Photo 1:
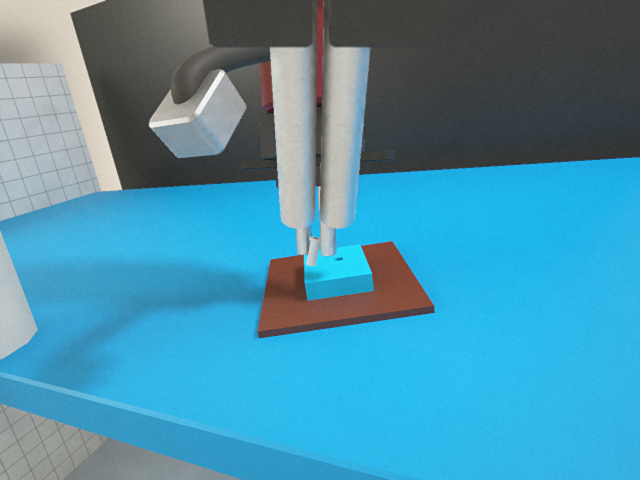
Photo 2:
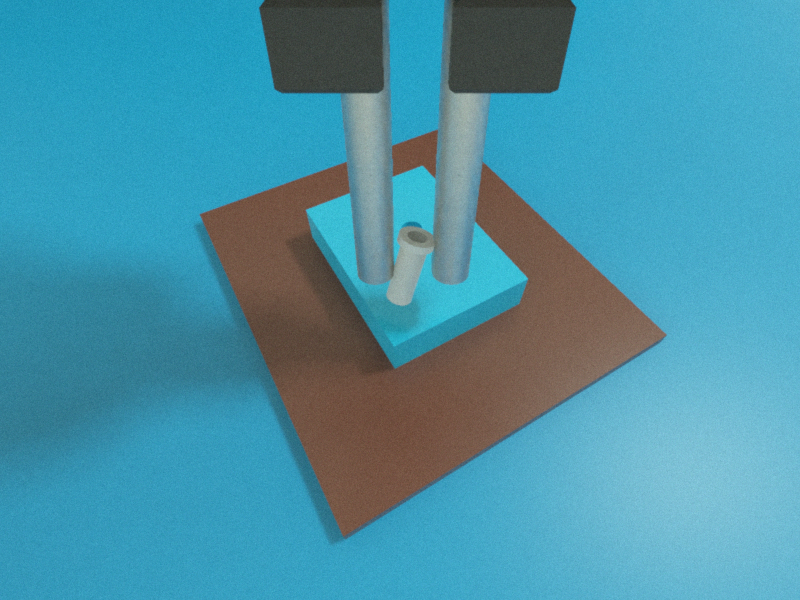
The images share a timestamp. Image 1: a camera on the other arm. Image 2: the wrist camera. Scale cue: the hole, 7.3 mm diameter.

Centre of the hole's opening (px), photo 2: (411, 229)
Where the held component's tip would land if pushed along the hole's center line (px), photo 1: (313, 277)
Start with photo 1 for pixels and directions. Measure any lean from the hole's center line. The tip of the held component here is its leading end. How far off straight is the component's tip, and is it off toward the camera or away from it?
7°, toward the camera
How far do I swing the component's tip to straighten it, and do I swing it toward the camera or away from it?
7°, away from the camera
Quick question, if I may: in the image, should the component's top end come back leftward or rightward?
It should come back 20° leftward.
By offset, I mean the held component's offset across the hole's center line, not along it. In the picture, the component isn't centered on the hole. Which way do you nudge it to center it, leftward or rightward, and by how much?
Rightward, 21.3 mm
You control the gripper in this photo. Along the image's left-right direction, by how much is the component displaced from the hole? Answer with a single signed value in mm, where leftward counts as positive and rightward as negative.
+21.3 mm
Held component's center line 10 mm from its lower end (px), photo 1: (313, 251)
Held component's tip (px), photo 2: (399, 296)
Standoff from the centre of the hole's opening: 10.4 mm
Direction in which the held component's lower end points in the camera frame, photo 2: [-0.24, 0.76, 0.60]
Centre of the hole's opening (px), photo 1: (338, 259)
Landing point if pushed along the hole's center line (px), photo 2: (399, 317)
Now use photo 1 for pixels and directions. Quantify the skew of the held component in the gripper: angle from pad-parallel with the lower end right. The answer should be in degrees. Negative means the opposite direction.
-14
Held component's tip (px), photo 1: (310, 264)
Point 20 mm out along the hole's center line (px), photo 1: (335, 235)
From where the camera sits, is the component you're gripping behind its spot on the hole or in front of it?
In front
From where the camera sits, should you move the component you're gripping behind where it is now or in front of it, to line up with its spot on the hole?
Behind
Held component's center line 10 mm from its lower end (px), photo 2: (408, 267)
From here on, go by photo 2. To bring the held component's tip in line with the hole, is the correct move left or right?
Right
